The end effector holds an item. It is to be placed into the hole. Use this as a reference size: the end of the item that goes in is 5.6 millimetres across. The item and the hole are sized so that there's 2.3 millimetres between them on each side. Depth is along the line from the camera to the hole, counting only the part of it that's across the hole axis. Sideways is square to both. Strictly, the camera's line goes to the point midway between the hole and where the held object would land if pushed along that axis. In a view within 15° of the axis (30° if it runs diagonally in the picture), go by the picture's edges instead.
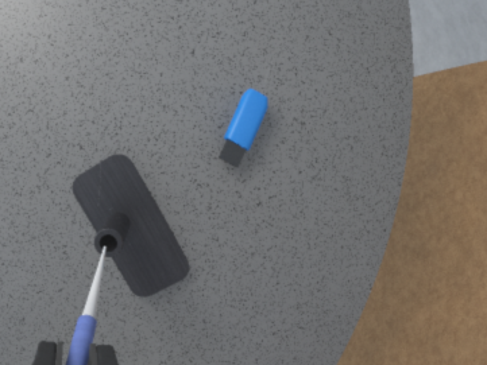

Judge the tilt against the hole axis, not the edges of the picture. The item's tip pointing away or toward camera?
toward
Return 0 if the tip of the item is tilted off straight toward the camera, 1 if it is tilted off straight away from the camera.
0
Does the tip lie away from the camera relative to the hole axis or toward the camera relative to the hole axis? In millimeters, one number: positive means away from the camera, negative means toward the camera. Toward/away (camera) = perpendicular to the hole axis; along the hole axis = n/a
-1.3
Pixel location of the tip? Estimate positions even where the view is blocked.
[105, 247]
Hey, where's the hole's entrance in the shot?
[108, 243]
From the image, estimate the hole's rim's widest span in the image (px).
18 px
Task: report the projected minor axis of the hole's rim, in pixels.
17 px
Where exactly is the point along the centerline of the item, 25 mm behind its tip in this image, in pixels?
[97, 281]
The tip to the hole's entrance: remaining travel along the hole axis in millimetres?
Unclear at this size: about 2 to 21 mm. A closer look would settle it.
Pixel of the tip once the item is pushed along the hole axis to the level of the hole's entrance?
[108, 240]
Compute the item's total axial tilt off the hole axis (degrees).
23°
